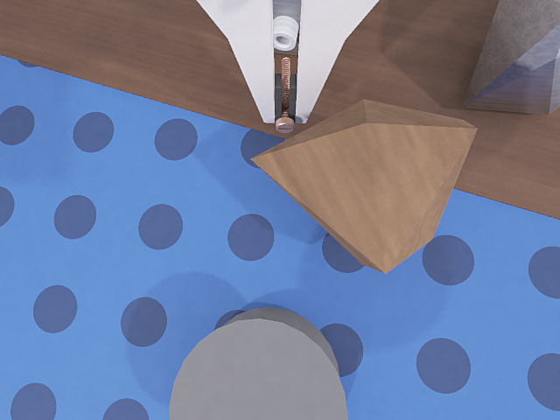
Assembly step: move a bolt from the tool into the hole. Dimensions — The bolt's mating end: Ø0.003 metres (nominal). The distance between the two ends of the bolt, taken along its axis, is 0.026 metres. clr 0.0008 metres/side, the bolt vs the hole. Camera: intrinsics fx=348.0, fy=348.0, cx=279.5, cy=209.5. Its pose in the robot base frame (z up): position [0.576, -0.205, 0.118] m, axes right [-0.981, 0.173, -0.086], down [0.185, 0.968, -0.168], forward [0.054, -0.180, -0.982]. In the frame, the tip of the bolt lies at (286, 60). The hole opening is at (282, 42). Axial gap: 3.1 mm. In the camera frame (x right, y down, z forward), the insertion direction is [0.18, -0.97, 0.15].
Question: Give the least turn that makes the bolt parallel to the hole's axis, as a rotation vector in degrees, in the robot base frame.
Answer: [-9, 3, -10]

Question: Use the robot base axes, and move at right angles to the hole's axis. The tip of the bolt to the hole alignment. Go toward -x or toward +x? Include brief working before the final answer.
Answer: Move to the right ≈ -2.3 mm, along [-0.92, 0.34, -0.19]
Move further from the camera ≈ -4.5 mm, along [0.18, -0.07, -0.98]
x: -2.3 × -0.92 + -4.5 × 0.18 = 1.3 mm
Answer: +x

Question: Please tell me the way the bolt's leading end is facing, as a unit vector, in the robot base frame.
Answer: [-0.18, -0.97, -0.16]

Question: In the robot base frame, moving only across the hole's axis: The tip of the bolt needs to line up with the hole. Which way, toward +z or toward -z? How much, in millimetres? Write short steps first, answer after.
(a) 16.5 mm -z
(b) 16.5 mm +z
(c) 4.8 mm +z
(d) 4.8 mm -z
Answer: Move to the right ≈ -2.3 mm, along [-0.92, 0.34, -0.19]
Move further from the camera ≈ -4.5 mm, along [0.18, -0.07, -0.98]
z: -2.3 × -0.19 + -4.5 × -0.98 = 4.8 mm
Answer: c

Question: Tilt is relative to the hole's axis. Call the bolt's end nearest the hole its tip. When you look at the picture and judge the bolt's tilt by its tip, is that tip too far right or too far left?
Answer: The tip is too far left.

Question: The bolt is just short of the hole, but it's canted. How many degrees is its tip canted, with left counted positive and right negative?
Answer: +8°

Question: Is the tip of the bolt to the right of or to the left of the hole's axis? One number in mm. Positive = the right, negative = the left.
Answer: 2.3

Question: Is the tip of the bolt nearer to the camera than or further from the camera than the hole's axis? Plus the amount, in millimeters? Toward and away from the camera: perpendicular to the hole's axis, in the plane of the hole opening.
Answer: Further, 4.5 mm

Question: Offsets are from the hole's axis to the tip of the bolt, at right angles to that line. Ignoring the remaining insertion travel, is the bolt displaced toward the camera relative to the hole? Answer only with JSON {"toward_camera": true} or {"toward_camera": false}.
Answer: {"toward_camera": false}

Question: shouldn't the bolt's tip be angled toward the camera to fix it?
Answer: yes

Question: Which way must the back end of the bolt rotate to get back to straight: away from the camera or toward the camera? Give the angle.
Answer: Away from the camera, 11°

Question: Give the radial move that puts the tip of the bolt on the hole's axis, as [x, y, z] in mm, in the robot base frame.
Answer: [1.4, -0.5, 4.8]

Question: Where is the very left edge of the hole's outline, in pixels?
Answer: (275, 40)

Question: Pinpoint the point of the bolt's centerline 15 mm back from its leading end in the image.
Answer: (285, 98)

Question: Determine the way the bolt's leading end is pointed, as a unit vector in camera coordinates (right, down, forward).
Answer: [0.02, -0.95, 0.32]

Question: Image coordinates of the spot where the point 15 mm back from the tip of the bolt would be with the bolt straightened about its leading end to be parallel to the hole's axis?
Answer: (277, 101)

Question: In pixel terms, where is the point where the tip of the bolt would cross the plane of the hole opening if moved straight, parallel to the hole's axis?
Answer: (287, 51)

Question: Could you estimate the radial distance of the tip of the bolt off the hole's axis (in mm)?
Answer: 5.0 mm
